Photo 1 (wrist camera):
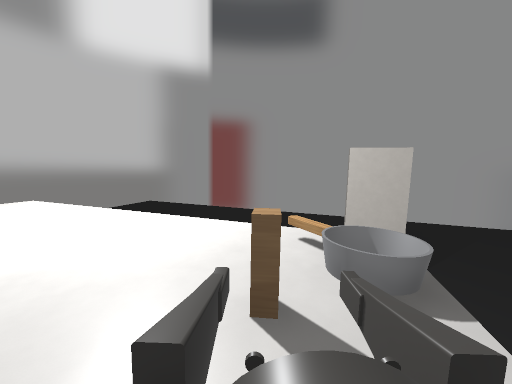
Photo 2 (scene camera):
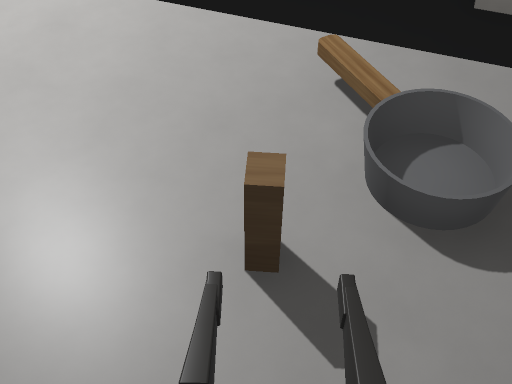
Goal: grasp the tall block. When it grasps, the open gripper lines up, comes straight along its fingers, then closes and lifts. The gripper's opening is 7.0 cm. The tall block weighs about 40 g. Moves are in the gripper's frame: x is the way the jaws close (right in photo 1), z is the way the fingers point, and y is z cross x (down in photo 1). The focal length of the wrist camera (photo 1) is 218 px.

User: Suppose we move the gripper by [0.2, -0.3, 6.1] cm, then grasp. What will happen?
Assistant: It's held firmly, and lifts cleanly.
